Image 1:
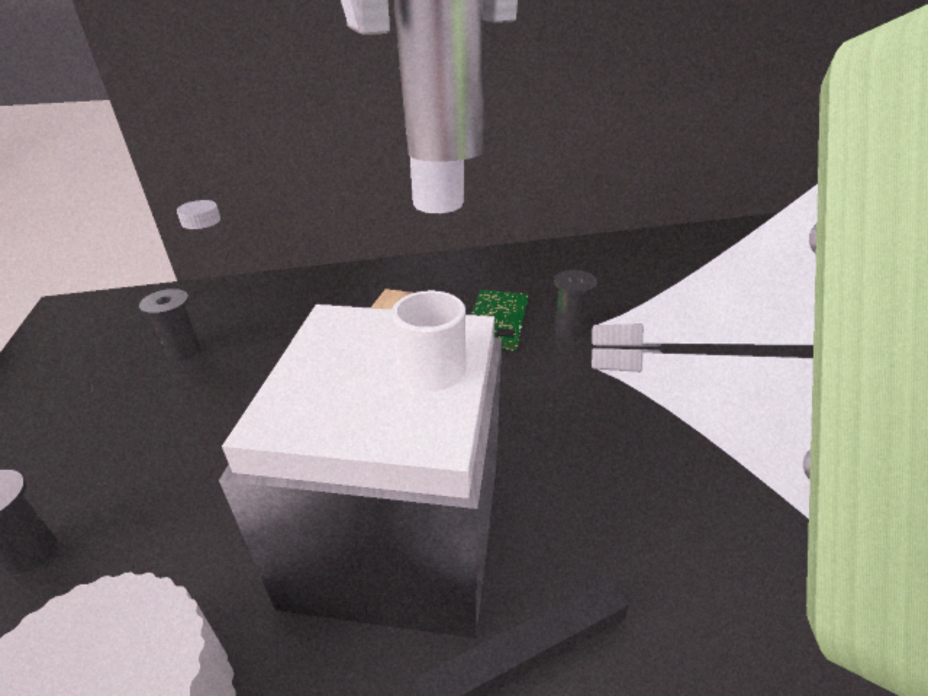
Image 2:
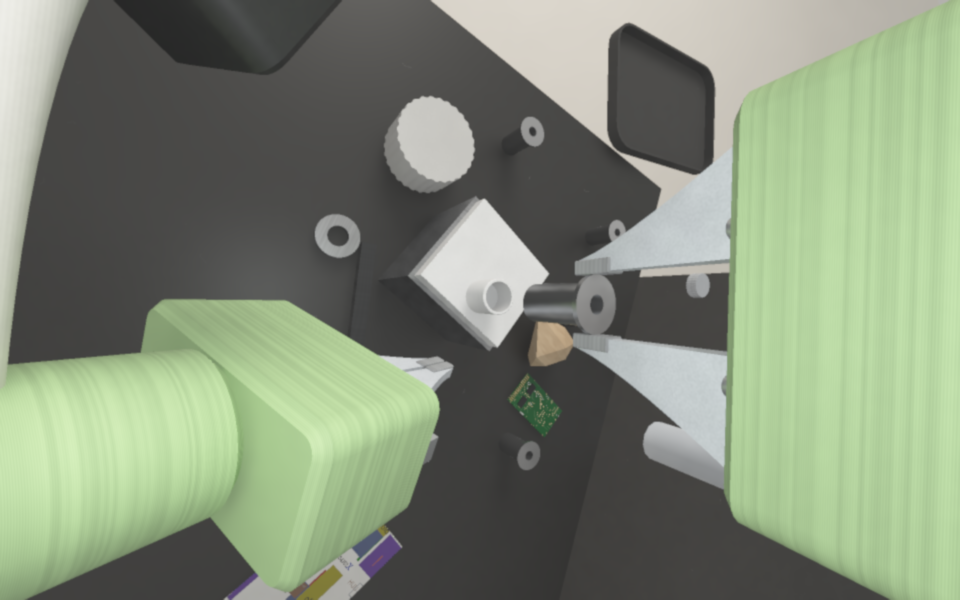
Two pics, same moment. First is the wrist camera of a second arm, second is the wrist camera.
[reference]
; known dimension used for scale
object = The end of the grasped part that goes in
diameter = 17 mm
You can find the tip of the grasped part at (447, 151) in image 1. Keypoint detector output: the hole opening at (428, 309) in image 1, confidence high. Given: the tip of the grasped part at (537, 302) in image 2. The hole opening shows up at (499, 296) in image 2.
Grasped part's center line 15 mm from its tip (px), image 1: (442, 74)
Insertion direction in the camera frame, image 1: [0.01, 0.80, 0.60]
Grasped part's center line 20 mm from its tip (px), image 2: (570, 303)
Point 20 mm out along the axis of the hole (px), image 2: (520, 296)
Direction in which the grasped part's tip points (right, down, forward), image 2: [-0.57, -0.03, 0.82]
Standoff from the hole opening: 44 mm
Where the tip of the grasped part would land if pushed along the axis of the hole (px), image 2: (487, 301)
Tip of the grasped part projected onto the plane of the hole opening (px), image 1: (451, 319)
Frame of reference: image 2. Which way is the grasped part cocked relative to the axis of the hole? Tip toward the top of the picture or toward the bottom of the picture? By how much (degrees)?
0°
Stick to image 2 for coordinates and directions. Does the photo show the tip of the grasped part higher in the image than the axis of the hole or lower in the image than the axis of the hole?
Lower
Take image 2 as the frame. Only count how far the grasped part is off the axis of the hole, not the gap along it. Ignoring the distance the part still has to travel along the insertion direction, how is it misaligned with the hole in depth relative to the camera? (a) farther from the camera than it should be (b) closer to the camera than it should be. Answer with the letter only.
b
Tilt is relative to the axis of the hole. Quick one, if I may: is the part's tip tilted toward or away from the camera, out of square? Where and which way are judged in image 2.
Toward
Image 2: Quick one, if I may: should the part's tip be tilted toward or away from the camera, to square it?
Away
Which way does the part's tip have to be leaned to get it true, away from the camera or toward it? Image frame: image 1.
Away
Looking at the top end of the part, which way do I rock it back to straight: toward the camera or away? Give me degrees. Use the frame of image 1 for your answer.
Toward the camera, 4°
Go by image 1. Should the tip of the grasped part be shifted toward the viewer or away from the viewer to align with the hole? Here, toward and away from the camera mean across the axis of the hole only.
Away
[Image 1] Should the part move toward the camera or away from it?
away
